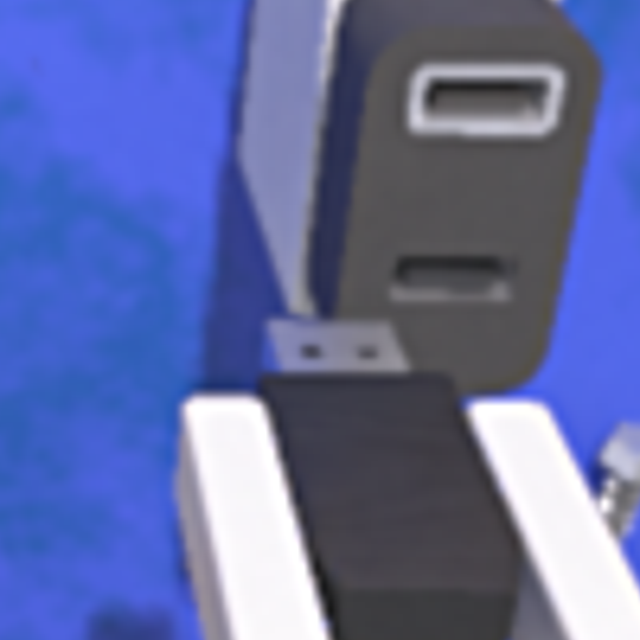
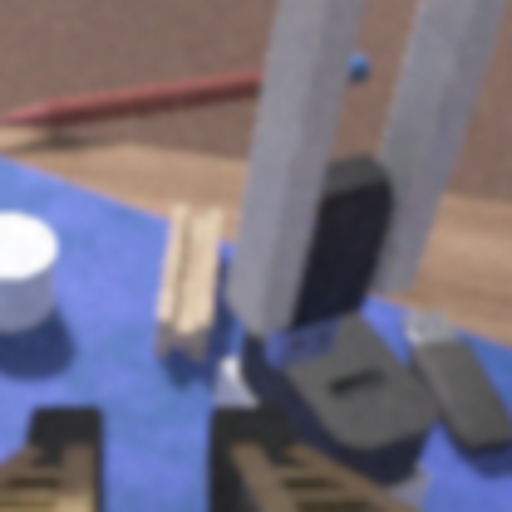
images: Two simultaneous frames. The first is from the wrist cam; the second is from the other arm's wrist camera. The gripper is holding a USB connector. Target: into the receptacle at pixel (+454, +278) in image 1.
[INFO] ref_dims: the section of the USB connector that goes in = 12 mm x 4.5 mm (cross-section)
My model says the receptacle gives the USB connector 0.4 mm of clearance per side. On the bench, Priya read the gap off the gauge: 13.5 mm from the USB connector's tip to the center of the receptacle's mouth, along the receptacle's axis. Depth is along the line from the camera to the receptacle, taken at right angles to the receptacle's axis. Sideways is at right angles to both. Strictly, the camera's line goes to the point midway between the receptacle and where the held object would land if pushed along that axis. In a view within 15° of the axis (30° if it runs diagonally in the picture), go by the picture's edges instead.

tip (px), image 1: (325, 340)
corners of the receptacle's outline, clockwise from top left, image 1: (397, 256), (519, 257), (511, 301), (390, 299)
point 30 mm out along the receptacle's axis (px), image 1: (538, 448)
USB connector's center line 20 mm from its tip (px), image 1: (367, 462)
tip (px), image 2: (298, 354)
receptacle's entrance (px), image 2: (359, 383)
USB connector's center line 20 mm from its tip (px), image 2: (319, 273)
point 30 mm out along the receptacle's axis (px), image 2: (395, 268)
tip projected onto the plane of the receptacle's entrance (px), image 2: (286, 403)
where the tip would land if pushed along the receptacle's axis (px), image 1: (300, 270)

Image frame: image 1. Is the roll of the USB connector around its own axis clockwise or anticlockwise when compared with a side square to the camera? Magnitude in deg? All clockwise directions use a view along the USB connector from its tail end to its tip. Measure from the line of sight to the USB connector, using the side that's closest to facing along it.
22° clockwise

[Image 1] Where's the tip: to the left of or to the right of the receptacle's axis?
left

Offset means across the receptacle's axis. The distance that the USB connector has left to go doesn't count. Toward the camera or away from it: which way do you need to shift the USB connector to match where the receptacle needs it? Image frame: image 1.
Away

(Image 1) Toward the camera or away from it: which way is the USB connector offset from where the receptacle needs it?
Toward
